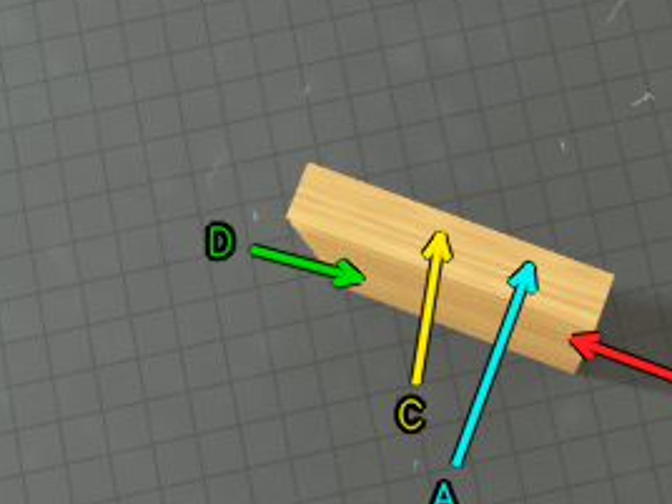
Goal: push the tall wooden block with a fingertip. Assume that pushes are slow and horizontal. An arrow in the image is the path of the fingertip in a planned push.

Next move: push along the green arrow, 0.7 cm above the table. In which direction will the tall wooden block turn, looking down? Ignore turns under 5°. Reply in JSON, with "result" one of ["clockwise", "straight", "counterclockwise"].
{"result": "straight"}
